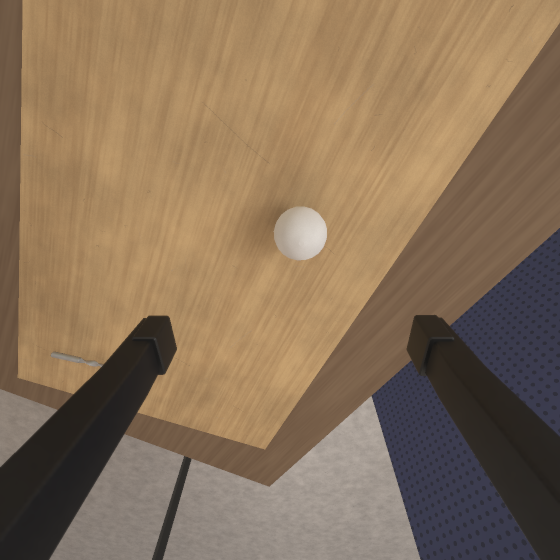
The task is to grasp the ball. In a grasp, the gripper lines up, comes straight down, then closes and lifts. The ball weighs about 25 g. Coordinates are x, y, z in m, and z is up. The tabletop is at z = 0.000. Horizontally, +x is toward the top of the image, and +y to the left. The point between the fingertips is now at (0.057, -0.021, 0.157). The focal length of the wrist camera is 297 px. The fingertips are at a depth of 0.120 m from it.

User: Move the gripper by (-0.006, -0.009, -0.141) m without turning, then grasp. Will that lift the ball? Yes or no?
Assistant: Yes
